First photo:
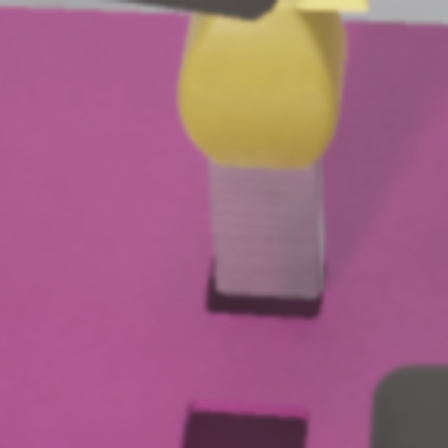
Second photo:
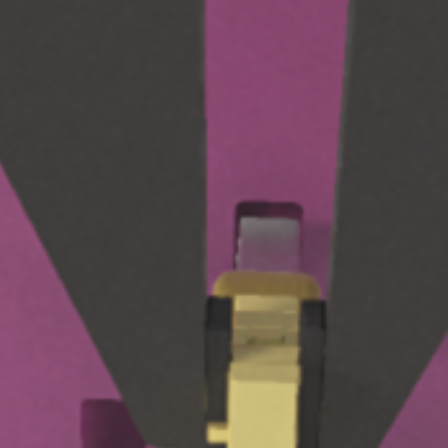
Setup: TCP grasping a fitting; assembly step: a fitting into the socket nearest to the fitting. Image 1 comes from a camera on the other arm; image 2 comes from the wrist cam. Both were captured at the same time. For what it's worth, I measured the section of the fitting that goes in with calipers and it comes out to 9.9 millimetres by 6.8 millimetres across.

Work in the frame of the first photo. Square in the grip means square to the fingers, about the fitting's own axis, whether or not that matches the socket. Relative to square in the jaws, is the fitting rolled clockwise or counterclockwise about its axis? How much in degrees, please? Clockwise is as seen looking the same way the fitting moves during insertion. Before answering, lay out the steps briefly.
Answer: Across its tip, its midline runs from (222, 267) to (320, 273)
Square in the fingers, that would run from (222, 267) to (320, 273)
So it's rolled about 0°
Answer: 0°
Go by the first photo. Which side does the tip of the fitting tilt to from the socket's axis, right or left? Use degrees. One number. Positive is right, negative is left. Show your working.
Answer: Tip at (271, 270)
30 mm back along its center line: (261, 31)
If it were straight, that would be at (261, 31)
The difference has a component of 0.0 px left
At about 11.7 px/mm, that's 0.0 / 11.7 = 0.0 mm
Its tail end leans asin(0.0 / 30) = 0° that way
Answer: 0
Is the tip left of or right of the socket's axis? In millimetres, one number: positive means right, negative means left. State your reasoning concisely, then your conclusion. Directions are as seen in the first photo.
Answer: Tip at (271, 270), socket at (265, 284)
Gap along the axis ≈ 1.9 mm
Pushed straight in, it lands at (272, 284)
Its miss has a component of 6.5 px right
Scale that way ≈ 10.42 px/mm
Offset = 6.5 / 10.42 = 0.6 mm
Answer: 0.6
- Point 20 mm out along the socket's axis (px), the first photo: (258, 133)
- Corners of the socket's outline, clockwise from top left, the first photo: (212, 250), (327, 256), (320, 320), (202, 313)
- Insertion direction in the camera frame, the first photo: [0.06, 0.72, 0.69]
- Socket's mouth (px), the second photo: (268, 245)
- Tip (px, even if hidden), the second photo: (268, 256)
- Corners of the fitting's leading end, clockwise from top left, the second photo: (242, 218), (297, 220), (294, 293), (240, 291)
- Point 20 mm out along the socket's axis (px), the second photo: (265, 309)
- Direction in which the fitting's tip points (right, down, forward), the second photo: [-0.06, -0.42, 0.90]
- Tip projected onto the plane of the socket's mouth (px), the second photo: (268, 250)
